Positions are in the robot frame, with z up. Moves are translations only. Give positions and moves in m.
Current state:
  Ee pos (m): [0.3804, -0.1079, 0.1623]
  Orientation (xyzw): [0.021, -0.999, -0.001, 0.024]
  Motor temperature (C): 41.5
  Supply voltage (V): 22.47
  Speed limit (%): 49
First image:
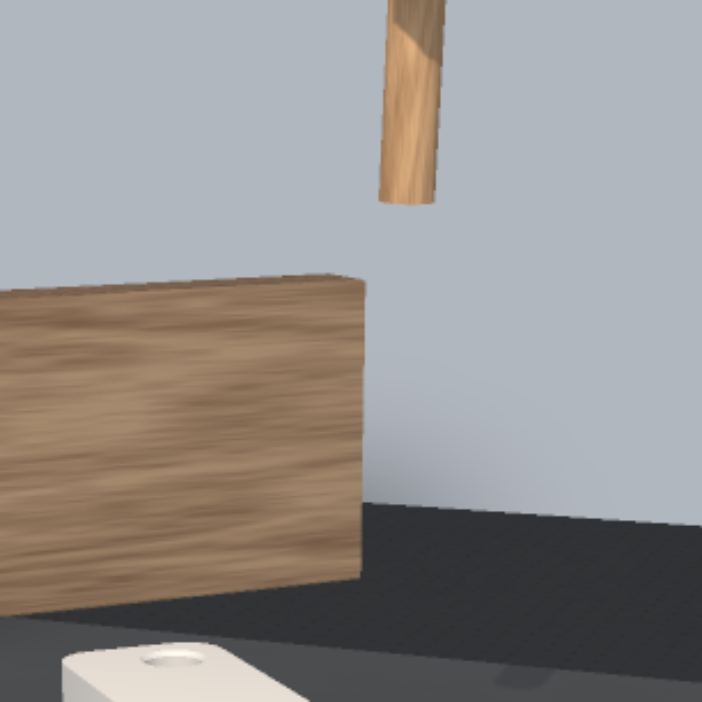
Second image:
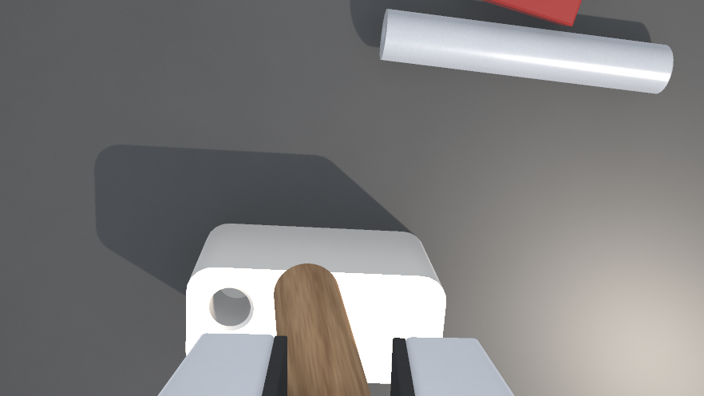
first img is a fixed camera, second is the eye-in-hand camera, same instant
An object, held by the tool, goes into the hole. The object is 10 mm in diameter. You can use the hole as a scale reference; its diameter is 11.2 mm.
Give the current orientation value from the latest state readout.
[0.021, -0.999, -0.001, 0.024]

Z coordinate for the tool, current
0.1623

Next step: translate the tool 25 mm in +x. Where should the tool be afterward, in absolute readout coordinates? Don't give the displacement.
[0.4054, -0.1079, 0.1623]
